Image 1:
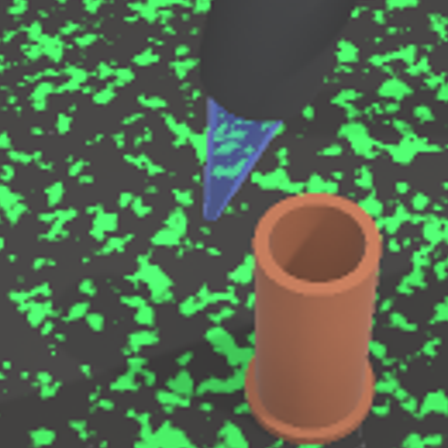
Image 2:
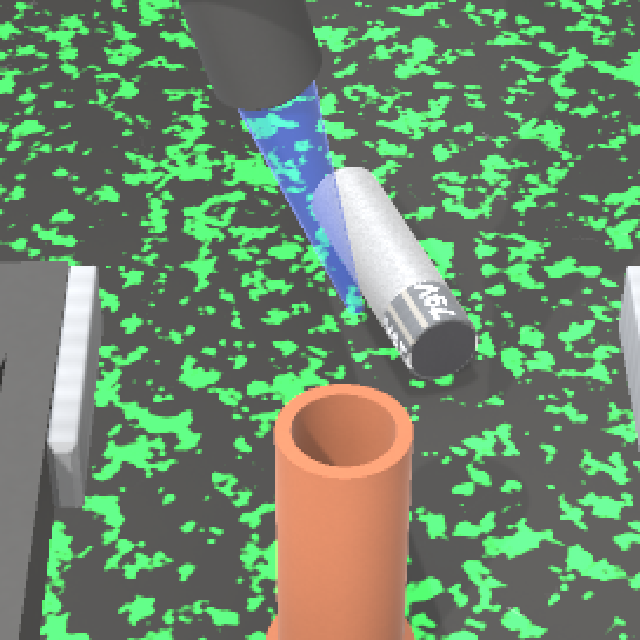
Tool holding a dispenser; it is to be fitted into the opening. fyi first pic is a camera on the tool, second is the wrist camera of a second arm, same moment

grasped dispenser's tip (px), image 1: x=211, y=213
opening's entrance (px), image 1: x=317, y=242
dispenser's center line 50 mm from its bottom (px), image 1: x=264, y=53
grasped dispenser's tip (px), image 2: x=355, y=308
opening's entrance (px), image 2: x=343, y=429
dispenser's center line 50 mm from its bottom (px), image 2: x=260, y=52
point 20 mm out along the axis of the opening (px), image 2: x=345, y=323
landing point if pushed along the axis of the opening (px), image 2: x=354, y=355
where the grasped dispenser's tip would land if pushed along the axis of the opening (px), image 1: x=213, y=248
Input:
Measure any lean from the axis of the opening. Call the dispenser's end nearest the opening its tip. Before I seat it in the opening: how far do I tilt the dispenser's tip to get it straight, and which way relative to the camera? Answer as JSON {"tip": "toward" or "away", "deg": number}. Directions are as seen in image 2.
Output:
{"tip": "toward", "deg": 7}
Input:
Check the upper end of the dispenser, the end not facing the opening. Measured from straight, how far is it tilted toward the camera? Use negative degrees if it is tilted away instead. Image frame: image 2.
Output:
7°
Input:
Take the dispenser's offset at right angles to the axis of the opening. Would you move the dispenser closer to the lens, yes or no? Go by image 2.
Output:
Yes
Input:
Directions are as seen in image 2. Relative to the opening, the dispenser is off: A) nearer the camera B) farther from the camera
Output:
B
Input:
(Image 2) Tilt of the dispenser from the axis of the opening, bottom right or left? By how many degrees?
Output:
right, 15 degrees
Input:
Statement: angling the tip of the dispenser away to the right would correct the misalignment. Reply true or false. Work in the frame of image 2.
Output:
false
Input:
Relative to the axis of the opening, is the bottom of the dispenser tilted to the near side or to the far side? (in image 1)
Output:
far side
